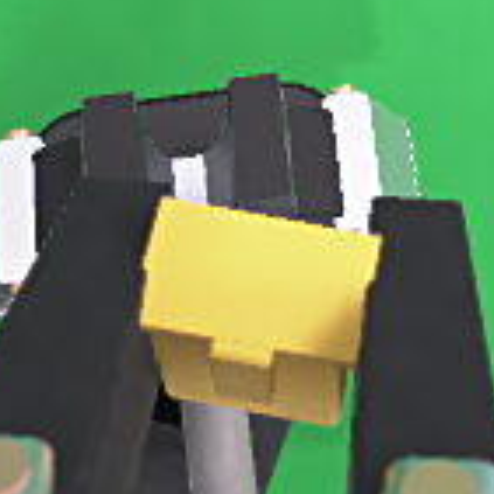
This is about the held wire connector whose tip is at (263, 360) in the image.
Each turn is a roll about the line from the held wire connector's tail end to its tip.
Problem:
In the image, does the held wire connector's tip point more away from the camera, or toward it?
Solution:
Away
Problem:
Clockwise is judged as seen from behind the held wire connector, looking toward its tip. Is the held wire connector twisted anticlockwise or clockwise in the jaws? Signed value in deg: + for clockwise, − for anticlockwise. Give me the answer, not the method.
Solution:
7
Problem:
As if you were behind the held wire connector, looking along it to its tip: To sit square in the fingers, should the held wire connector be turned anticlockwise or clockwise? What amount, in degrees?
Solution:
Anticlockwise, 7°
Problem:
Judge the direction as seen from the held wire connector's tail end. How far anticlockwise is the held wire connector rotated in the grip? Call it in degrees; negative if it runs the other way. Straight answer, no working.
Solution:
-7
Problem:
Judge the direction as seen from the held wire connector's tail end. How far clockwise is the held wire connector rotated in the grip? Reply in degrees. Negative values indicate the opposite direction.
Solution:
7
